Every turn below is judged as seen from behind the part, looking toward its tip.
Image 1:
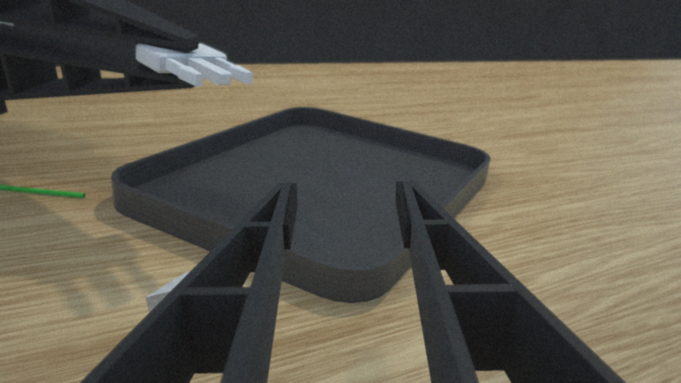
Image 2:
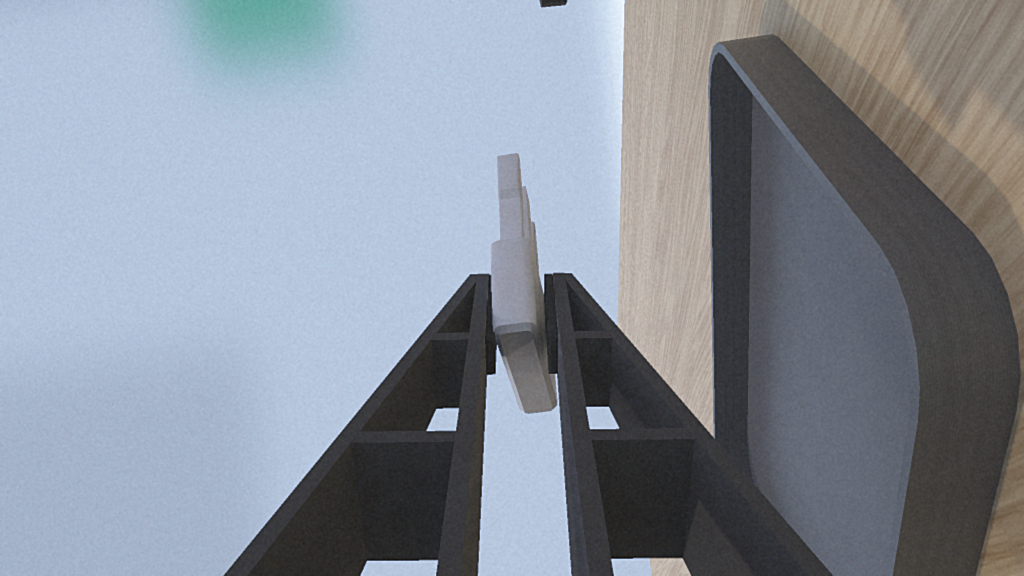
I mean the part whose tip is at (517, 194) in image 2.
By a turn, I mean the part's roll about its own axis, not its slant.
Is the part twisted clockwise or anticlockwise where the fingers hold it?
Anticlockwise
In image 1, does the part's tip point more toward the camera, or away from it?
Toward
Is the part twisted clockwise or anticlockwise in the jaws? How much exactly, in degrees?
Anticlockwise, 9 degrees
